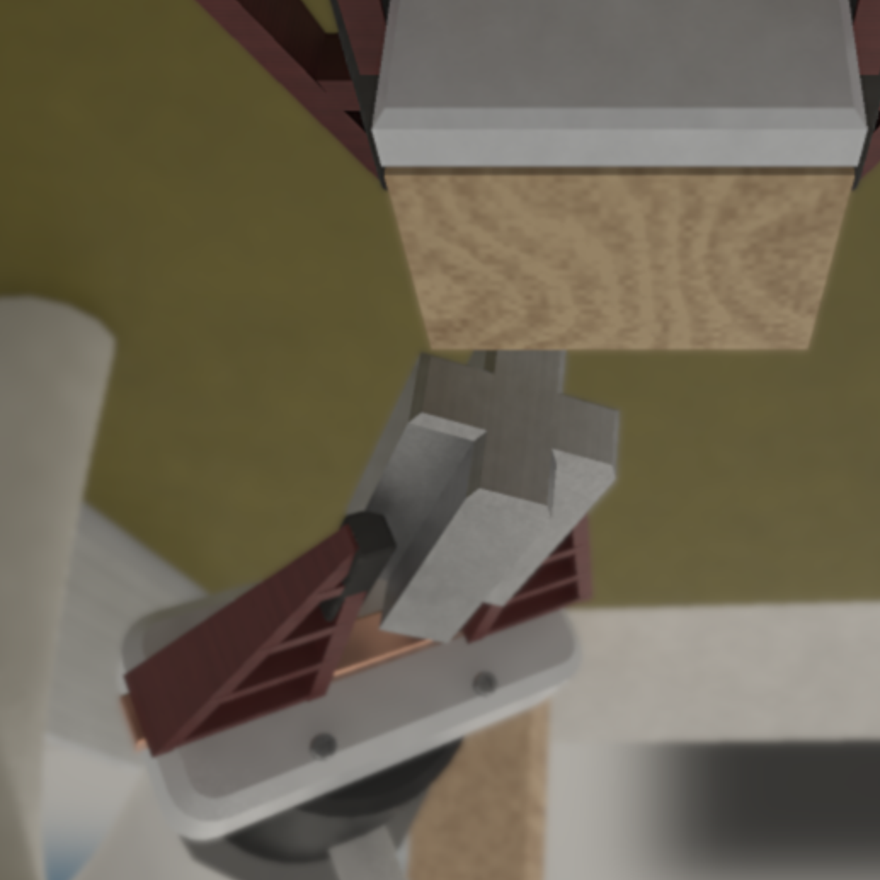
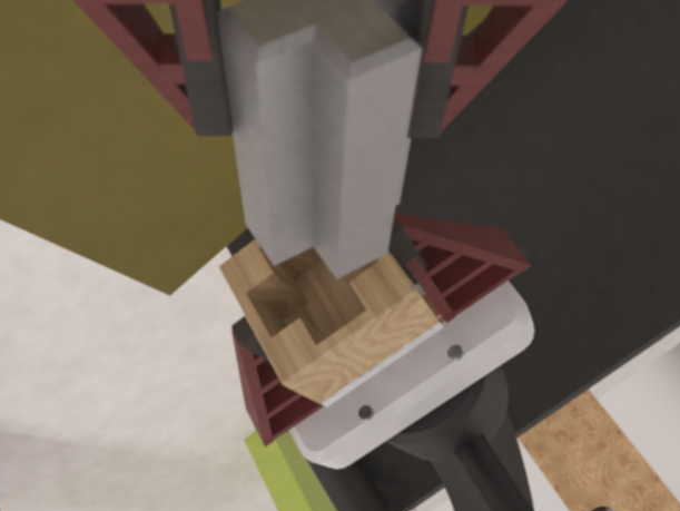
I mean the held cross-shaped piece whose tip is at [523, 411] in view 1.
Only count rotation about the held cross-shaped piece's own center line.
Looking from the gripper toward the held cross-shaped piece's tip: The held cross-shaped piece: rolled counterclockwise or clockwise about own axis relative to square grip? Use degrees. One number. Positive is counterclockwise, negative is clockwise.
31.4

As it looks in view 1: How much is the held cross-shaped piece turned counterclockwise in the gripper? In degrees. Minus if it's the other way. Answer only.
-31.4
